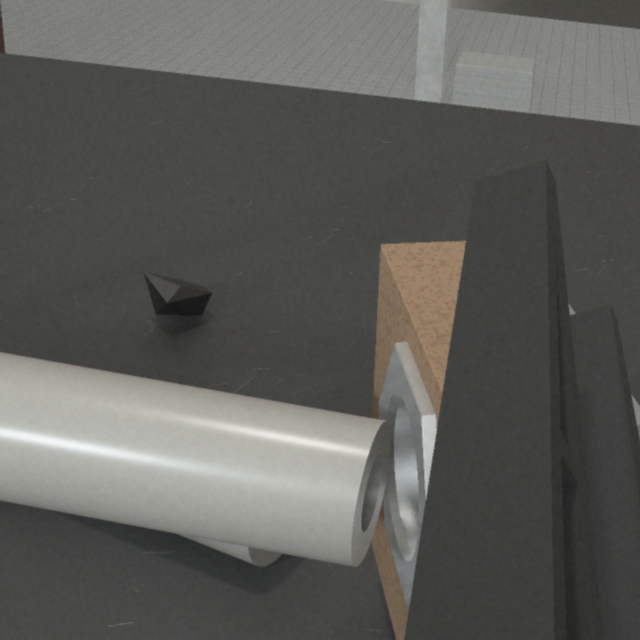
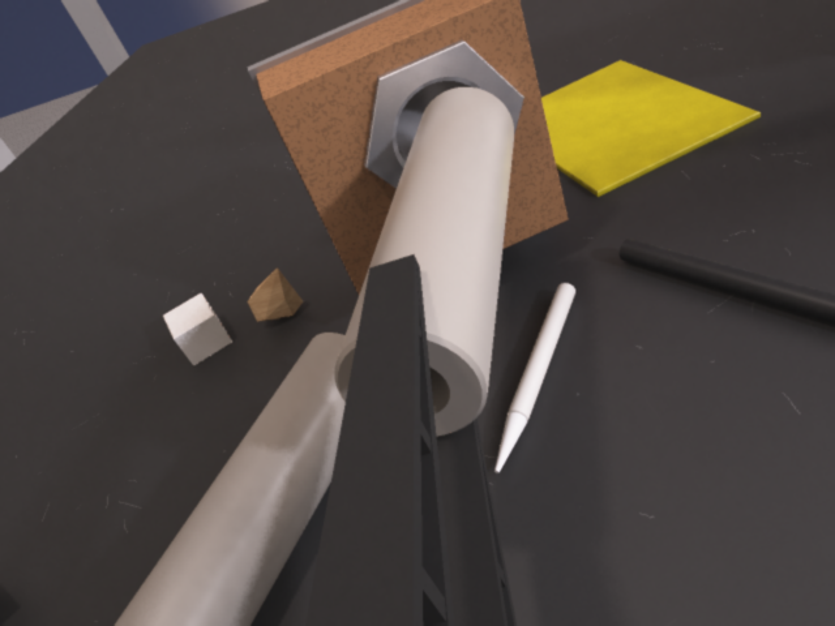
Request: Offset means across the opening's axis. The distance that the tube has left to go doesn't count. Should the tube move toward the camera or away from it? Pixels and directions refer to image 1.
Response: away
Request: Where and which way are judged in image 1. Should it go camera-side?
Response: No.
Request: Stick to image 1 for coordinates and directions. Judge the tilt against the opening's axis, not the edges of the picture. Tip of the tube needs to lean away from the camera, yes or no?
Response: Yes
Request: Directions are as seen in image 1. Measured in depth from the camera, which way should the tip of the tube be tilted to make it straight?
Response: Away from the camera
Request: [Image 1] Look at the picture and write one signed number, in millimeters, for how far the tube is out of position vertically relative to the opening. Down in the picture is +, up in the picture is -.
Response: +4 mm
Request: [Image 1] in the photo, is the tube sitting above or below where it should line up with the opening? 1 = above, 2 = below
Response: 2
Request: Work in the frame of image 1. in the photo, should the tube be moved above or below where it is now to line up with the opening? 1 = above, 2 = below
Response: 1
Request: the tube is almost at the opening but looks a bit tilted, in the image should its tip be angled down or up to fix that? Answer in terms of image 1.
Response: its tip should be angled up.
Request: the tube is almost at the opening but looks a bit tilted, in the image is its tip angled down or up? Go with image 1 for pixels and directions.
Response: its tip is angled down.
